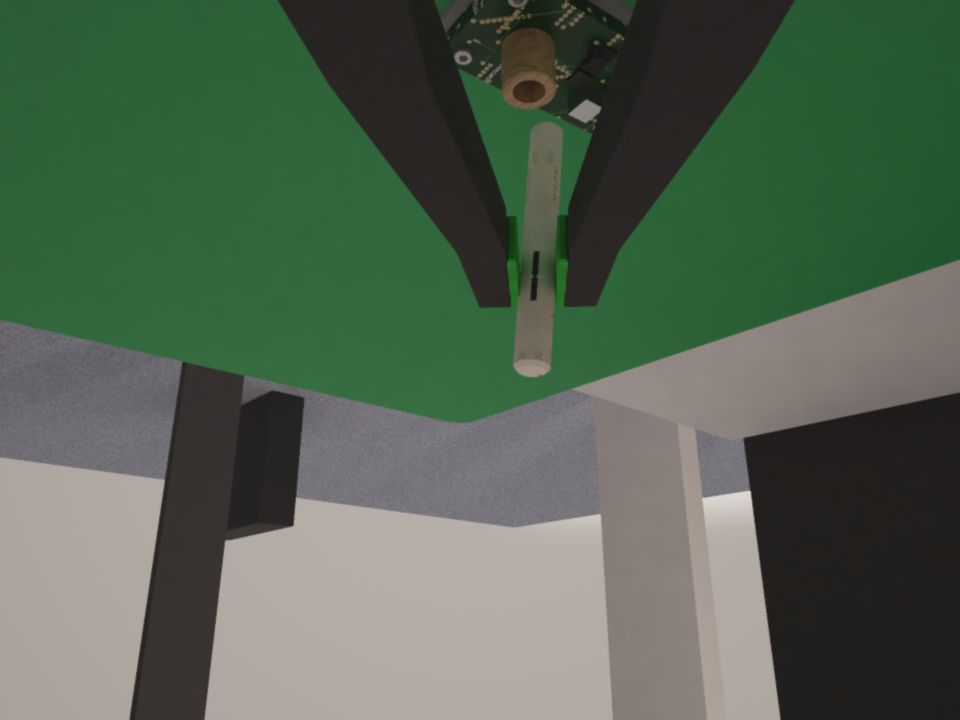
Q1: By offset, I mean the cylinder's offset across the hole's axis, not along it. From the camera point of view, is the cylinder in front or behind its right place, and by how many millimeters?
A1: In front, 12.7 mm

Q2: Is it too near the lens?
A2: Yes

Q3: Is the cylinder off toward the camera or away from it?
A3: toward

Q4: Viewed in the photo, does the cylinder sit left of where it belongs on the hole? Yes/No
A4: No

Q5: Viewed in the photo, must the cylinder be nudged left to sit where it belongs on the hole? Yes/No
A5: Yes

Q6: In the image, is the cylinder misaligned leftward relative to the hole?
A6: No

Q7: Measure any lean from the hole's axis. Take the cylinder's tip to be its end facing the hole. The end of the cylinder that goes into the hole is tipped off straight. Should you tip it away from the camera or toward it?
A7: toward

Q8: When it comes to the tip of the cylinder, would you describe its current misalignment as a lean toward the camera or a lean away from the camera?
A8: Away

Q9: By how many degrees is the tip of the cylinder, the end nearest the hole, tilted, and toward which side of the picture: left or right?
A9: 5° to the right

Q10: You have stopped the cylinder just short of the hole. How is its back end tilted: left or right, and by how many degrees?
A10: Left, 5°
